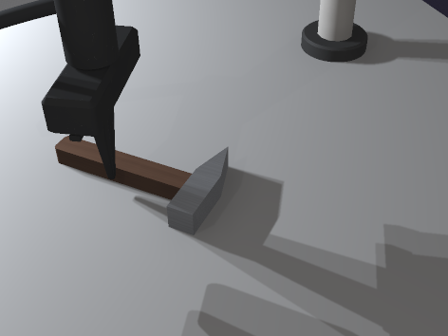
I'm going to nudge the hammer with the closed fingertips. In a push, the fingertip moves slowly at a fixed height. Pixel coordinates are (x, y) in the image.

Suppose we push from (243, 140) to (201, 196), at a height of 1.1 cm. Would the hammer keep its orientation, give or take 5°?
No.
